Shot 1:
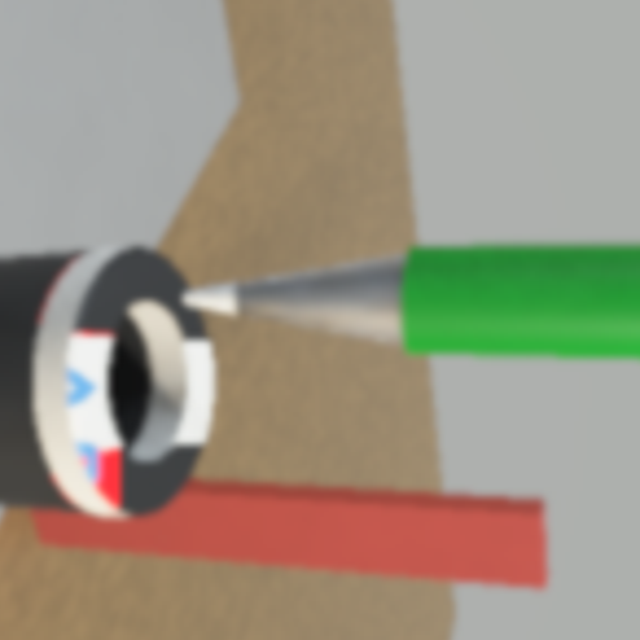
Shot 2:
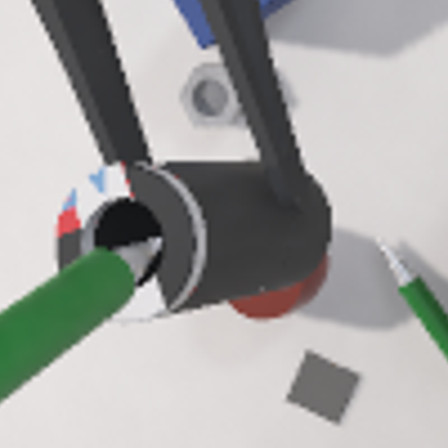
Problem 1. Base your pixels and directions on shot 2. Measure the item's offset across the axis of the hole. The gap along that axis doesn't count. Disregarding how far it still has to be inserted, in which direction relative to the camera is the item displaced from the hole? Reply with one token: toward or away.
toward

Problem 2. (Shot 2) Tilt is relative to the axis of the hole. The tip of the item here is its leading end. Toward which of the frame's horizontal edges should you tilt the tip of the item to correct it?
Toward the bottom edge
